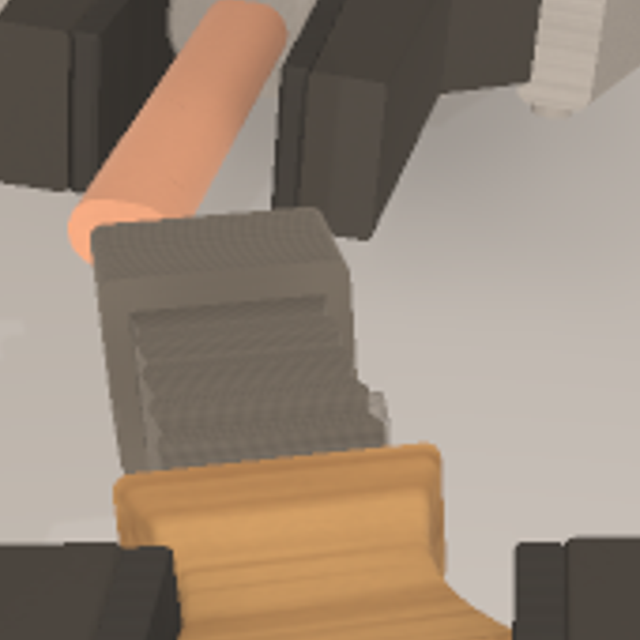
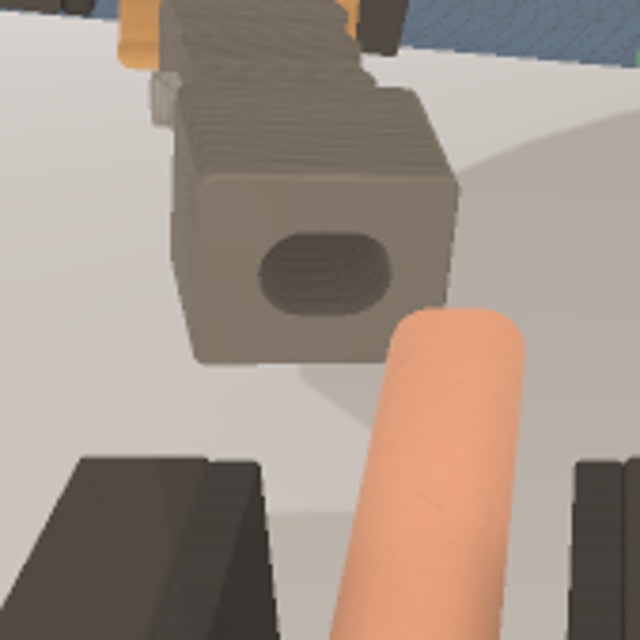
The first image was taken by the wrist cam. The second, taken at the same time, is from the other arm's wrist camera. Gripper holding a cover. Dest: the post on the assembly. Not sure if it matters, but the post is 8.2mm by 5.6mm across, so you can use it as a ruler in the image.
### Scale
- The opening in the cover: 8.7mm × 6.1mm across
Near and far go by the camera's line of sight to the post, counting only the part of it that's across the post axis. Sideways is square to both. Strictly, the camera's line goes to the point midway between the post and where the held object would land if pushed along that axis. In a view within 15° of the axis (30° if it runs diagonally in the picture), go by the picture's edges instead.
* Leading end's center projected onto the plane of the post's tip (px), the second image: (305, 348)
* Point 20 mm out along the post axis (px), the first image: (54, 347)

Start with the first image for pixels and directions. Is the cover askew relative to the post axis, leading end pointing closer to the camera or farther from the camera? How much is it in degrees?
Farther, 13°

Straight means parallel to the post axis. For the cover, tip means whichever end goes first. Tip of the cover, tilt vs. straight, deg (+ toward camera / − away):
-13°

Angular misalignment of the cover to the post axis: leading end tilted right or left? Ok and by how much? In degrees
Left, 12°

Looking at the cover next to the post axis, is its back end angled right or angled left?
Right
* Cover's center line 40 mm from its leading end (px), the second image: (237, 12)
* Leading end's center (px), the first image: (215, 309)
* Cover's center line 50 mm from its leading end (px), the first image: (311, 619)
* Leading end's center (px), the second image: (326, 274)
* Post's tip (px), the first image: (121, 236)

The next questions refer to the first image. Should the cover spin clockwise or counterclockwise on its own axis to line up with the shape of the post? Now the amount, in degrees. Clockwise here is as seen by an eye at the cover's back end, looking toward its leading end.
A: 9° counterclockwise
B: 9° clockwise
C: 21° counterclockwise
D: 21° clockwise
B

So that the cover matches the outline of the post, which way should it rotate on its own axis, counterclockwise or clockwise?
Clockwise
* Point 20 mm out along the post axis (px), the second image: (477, 216)
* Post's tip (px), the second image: (458, 350)

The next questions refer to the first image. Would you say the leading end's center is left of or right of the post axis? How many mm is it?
Right, 8.4 mm

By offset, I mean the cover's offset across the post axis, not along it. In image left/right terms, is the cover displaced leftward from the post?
No
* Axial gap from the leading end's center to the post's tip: 10.4 mm
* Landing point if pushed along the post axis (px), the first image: (241, 253)
